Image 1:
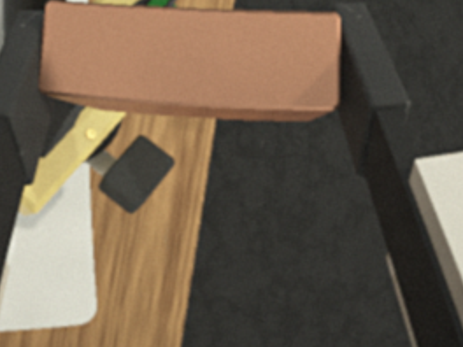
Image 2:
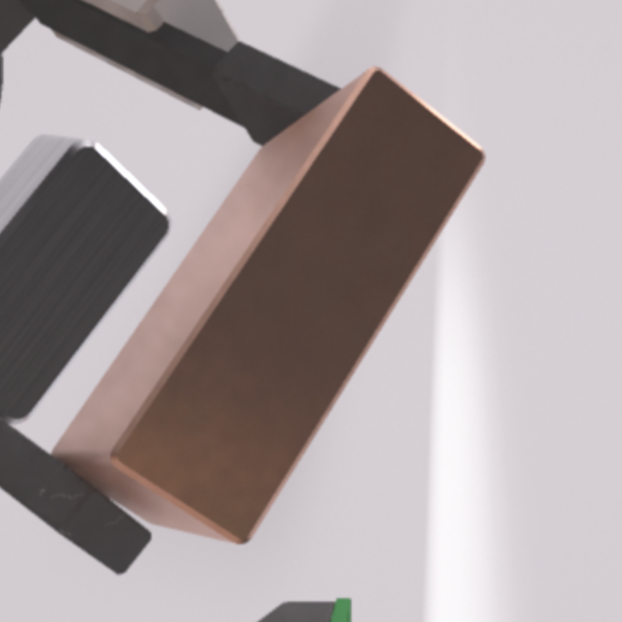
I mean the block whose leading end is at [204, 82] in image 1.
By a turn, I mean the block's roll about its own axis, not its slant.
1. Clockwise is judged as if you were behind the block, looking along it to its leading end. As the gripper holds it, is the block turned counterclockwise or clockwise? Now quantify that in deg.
4.9° clockwise
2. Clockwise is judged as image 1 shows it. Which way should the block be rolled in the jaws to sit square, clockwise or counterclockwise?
Counterclockwise
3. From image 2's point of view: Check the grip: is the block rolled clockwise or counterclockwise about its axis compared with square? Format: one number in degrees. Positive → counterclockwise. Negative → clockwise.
4.9
